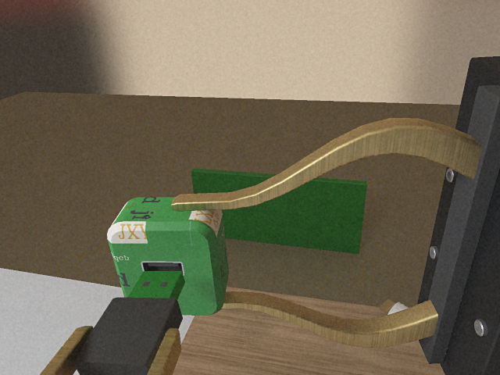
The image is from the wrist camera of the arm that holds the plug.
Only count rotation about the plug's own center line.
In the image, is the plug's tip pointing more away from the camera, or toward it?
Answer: Away
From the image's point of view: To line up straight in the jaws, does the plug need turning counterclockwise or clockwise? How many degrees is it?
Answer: Clockwise, 5°
